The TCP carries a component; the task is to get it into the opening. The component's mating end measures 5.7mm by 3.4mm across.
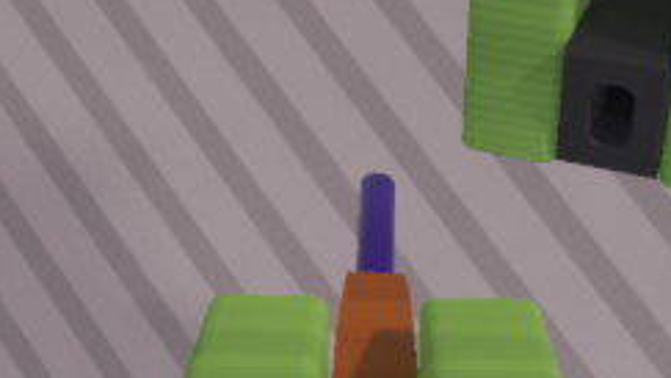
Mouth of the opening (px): (610, 117)
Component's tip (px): (376, 197)
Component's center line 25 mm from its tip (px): (373, 360)
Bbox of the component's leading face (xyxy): [358, 171, 394, 221]
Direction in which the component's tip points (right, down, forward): [0.03, -0.70, 0.71]
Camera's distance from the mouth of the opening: 12.2 cm
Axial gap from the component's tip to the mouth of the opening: 4.2 mm
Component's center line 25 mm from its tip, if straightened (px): (270, 366)

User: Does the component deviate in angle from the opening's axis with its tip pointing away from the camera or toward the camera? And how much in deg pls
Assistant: Away, 12.8°

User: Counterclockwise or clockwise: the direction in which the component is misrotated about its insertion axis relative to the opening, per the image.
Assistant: clockwise

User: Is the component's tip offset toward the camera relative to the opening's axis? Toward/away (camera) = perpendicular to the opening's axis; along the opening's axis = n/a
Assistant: No

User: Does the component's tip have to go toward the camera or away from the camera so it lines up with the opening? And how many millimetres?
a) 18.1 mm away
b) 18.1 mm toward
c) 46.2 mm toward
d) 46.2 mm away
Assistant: b

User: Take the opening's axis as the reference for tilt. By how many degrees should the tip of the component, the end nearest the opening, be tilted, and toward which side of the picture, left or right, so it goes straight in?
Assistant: 17.6° to the right

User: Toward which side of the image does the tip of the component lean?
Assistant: Left
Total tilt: 21.7°
